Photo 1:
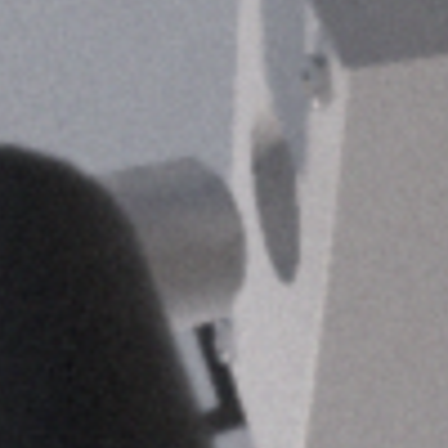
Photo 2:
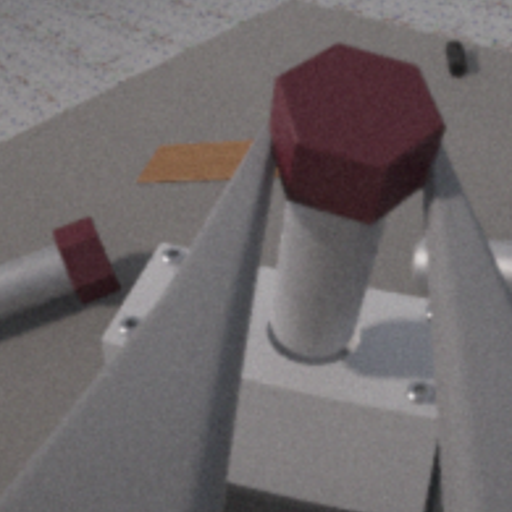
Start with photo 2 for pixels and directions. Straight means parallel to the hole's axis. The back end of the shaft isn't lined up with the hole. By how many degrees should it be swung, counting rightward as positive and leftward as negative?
-5°
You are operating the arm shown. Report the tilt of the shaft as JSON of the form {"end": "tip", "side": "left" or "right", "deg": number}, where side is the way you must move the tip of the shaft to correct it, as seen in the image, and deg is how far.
{"end": "tip", "side": "right", "deg": 5}
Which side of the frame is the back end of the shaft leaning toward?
Right
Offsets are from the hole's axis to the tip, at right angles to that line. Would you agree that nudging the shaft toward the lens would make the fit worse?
Yes
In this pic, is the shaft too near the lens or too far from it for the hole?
Too near
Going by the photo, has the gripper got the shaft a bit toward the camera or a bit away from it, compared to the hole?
A bit toward the camera, 6.1 mm.
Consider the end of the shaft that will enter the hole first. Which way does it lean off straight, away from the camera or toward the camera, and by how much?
Away from the camera, 14°
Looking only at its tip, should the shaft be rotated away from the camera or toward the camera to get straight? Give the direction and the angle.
Toward the camera, 14°
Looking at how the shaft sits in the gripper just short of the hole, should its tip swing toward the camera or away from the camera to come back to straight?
Its tip should swing 14° toward the camera.
